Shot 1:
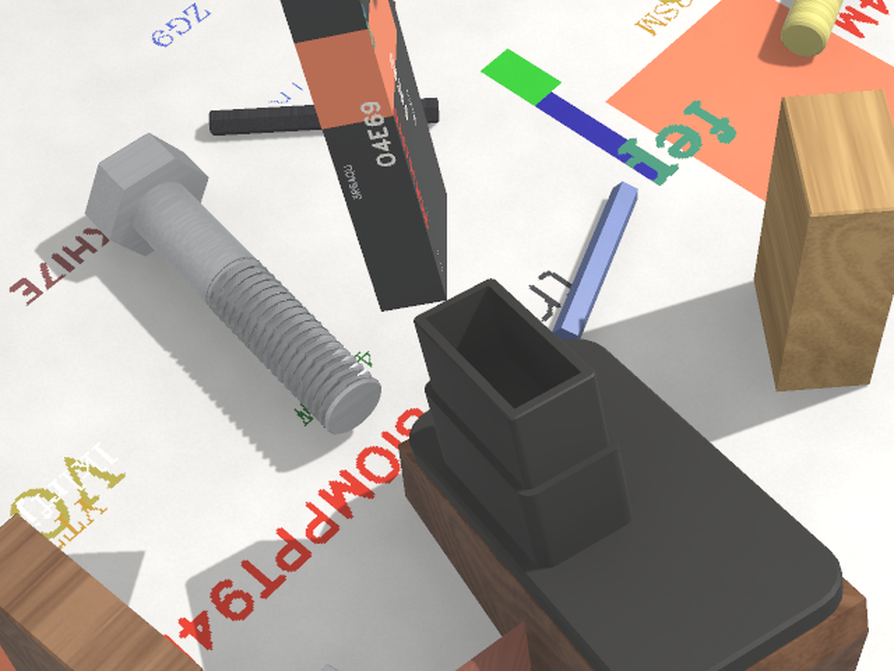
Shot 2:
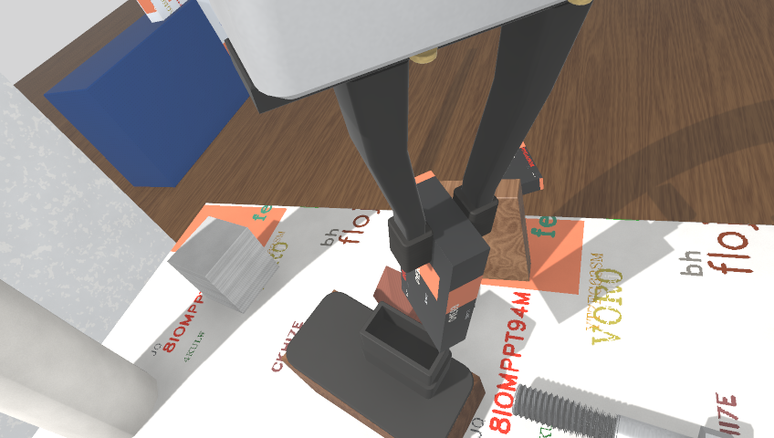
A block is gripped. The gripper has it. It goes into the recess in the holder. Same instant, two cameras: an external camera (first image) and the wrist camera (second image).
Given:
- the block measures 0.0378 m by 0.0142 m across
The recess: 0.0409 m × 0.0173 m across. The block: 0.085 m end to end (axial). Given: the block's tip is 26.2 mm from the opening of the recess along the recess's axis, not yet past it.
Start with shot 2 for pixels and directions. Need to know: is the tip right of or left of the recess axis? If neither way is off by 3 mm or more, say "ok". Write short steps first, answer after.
Tip at [432, 313], recess at [404, 336]
Gap along the axis ≈ 26.2 mm
Pushed straight in, it lands at [431, 331]
Its miss has a component of 26.5 px right
Scale that way ≈ 1.83 px/mm
Offset = 26.5 / 1.83 = 14.5 mm
=> Right
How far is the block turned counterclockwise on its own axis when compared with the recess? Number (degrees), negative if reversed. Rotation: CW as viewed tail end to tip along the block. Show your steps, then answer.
Across its tip, its midline runs from [420, 320] to [444, 307]
Matched to the recess, that would run from [425, 325] to [439, 302]
So it's rolled about 29° clockwise
=> -29
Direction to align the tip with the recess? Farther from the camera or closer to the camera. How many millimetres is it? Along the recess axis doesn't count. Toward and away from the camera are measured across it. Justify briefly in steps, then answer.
Shot 2: tip at [432, 313], recess at [404, 336]
Shot 1: tip at [415, 251], recess at [500, 344]
Let g be the gap along the axis, d the offset away from shot 2's camera, and s the offset to the right in shot 2
s ≈ 14.5 mm
In shot 2 it looks 10.0 mm out along the axis: 0.32 g + 0.94 d - 0.08 s = 10.0
In shot 1 it looks 24.2 mm out along the axis: 0.77 g - 0.51 d + 0.38 s = 24.2
Solving: g = 26.2 mm, d = 2.9 mm
=> Closer, 2.9 mm
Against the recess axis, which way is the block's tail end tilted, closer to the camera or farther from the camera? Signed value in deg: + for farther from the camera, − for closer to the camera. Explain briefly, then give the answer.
Tip at [432, 313]
50 mm back along its center line: [436, 265]
If it were straight, that would be at [435, 267]
The difference has a component of 2.1 px farther from the camera
At about 2.2 px/mm, that's 2.1 / 2.2 = 1.0 mm
Its tail end leans asin(1.0 / 50) = 1° that way, so its tip points closer to the camera
=> 1
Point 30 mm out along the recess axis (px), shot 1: [475, 239]
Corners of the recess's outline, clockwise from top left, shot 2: [382, 305], [445, 342], [429, 370], [364, 330]
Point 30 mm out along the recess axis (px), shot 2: [403, 316]
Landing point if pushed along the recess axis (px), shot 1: [439, 340]
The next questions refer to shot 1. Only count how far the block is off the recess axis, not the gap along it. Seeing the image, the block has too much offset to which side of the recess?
The left
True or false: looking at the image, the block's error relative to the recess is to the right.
False
